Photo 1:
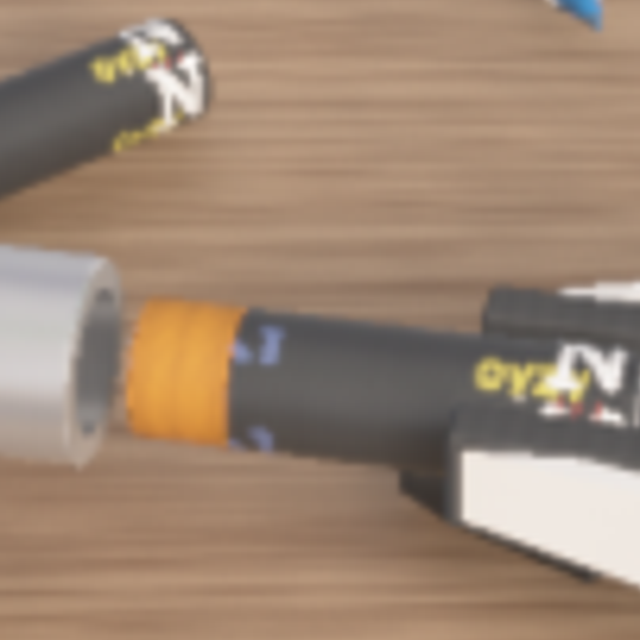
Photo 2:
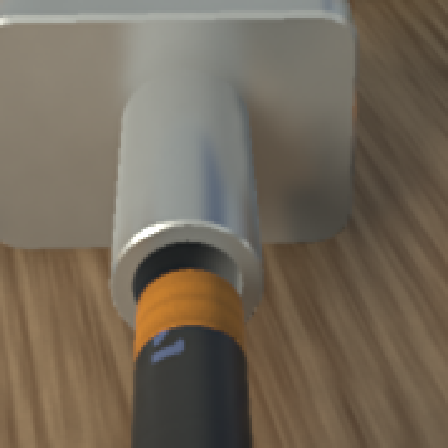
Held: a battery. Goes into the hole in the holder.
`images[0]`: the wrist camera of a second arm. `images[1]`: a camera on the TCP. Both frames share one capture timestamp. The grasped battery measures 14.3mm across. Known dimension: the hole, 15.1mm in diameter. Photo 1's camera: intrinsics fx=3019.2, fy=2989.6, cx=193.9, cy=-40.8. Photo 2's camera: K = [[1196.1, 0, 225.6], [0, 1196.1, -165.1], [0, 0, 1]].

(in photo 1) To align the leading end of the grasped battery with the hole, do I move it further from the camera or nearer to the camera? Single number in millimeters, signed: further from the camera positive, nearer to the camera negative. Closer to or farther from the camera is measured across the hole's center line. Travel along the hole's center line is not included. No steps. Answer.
-0.3
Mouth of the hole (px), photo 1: [96, 361]
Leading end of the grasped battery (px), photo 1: [143, 365]
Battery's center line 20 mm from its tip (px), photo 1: [337, 389]
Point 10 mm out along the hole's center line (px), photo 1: [192, 373]
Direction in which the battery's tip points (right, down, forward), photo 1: [-0.97, -0.09, 0.23]
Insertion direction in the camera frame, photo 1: [-0.97, -0.09, 0.23]
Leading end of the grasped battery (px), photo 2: [190, 311]
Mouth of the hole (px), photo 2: [187, 286]
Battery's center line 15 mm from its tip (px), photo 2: [191, 399]
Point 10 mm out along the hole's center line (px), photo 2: [187, 340]
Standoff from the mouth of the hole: 4.8 mm
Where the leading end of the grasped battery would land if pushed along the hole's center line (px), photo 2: [189, 286]
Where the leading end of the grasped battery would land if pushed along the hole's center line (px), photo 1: [97, 360]

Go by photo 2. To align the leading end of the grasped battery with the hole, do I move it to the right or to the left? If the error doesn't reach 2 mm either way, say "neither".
neither

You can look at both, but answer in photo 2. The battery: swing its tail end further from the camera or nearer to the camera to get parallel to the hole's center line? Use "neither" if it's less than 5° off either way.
neither

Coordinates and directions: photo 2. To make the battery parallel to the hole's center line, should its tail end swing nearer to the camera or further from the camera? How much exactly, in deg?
0°
